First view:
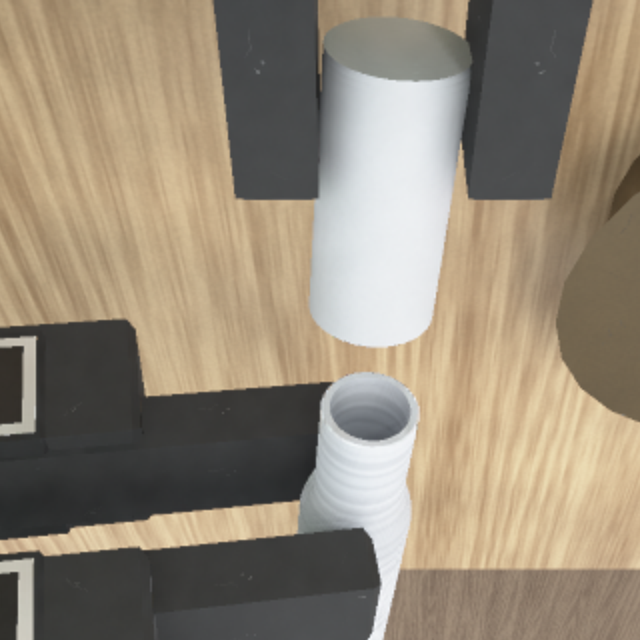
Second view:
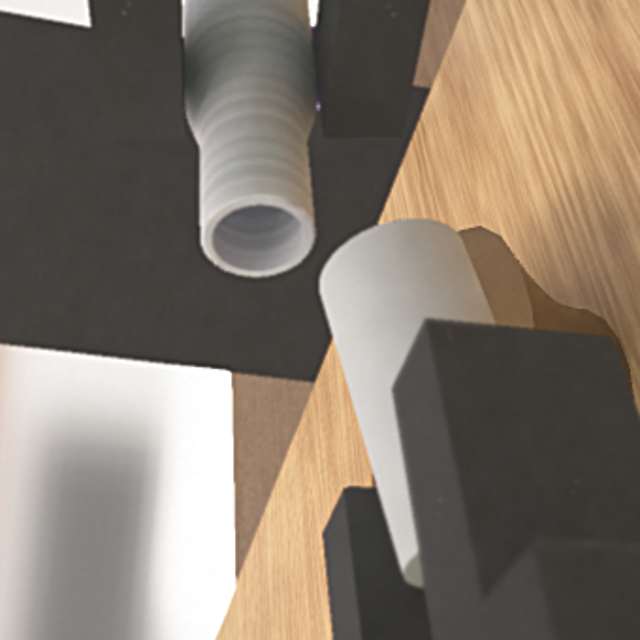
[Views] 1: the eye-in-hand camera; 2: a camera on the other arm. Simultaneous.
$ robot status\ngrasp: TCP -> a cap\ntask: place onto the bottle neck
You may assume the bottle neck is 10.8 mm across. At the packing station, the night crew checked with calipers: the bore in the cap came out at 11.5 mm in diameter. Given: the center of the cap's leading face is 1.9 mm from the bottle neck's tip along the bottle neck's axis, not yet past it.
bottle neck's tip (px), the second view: (258, 239)
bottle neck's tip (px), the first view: (370, 408)
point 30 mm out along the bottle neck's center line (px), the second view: (272, 522)
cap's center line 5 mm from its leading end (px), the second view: (405, 309)
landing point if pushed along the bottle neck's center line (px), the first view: (369, 321)
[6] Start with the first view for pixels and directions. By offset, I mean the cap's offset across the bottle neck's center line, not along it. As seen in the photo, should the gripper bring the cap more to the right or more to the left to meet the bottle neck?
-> It should bring it more to the right.
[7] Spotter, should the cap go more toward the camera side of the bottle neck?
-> Yes
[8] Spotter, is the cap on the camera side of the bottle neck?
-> No
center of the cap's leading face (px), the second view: (391, 269)
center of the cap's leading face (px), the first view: (370, 310)
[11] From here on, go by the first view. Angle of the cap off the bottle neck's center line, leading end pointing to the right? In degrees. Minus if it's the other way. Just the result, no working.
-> 1
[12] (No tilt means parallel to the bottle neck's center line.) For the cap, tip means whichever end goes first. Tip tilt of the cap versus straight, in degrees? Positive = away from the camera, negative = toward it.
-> -9°
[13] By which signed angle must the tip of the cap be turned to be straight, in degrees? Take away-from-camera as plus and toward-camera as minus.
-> +9°
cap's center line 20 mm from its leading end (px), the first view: (388, 147)
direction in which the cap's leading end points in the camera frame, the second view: [-0.19, -0.85, 0.49]
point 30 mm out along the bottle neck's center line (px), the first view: (403, 185)
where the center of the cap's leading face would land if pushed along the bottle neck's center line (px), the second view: (388, 254)
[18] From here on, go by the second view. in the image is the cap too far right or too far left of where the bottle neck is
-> too far right
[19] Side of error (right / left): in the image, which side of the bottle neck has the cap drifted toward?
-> Right
